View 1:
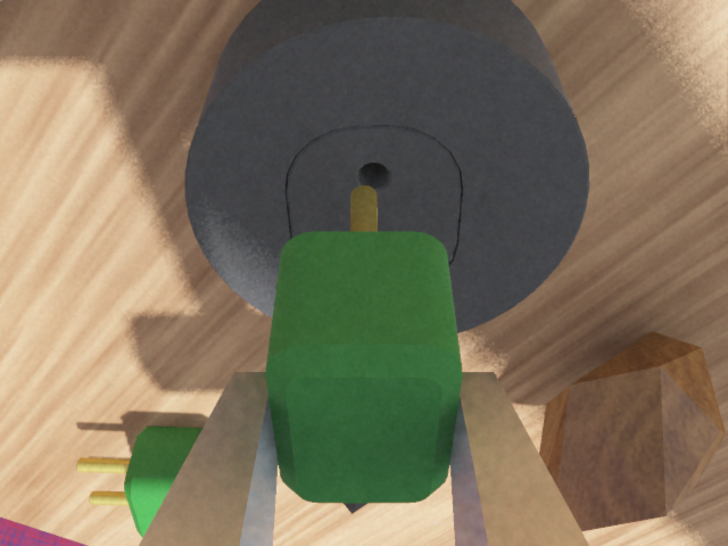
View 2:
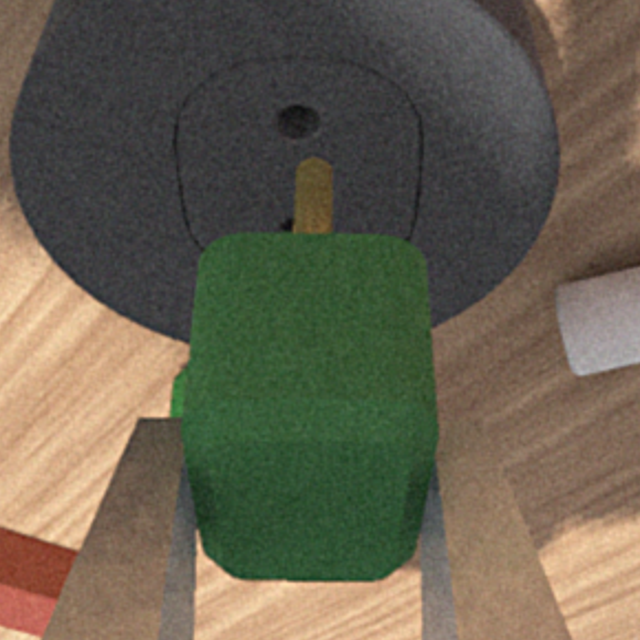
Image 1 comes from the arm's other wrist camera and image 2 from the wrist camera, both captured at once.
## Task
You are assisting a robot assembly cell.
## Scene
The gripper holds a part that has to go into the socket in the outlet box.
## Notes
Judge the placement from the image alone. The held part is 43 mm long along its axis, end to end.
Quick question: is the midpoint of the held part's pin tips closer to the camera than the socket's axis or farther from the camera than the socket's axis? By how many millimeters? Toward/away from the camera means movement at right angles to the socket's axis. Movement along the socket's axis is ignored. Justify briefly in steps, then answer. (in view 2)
View 2: leading end at [313, 225], socket at [299, 180]
View 1: leading end at [364, 237], socket at [374, 219]
Let g be the gap along the axis, d the offset away from view 2's camera, and s the offset to the right in view 2
s ≈ 2.0 mm
In view 2 it looks 5.7 mm out along the axis: 0.66 g + 0.75 d - 0.01 s = 5.7
In view 1 it looks 3.2 mm out along the axis: 0.62 g - 0.79 d - 0.03 s = 3.2
Solving: g = 7.1 mm, d = 1.4 mm
Answer: farther, 1.4 mm

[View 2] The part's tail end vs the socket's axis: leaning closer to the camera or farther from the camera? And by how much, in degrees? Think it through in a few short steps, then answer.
If it were straight, the part would be seen about 44° from end-on
It's seen about 44° from end-on
Its tail end leans 44 - 44 = 0°
Answer: 0 deg

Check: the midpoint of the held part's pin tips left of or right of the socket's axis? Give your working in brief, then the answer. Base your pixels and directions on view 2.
Leading end at [313, 225], socket at [299, 180]
Gap along the axis ≈ 7.1 mm
Pushed straight in, it lands at [313, 188]
Its miss has a component of 14.8 px right
Scale that way ≈ 7.58 px/mm
Offset = 14.8 / 7.58 = 2.0 mm
Answer: right

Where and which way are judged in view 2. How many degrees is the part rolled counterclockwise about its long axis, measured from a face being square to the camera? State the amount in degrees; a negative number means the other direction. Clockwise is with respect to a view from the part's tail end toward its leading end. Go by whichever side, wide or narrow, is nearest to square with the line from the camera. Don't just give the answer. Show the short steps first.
Across its leading end, its midline runs from [296, 224] to [329, 225]
Square to the camera, that would run from [296, 224] to [329, 225]
So it's rolled about 0°
Answer: 0

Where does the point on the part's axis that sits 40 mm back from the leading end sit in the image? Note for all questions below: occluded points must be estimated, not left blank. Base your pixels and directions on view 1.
[363, 425]

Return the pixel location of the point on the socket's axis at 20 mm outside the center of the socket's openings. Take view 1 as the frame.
[375, 294]

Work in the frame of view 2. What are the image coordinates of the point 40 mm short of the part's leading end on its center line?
[309, 492]

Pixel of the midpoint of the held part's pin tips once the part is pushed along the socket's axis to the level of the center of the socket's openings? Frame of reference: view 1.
[364, 213]
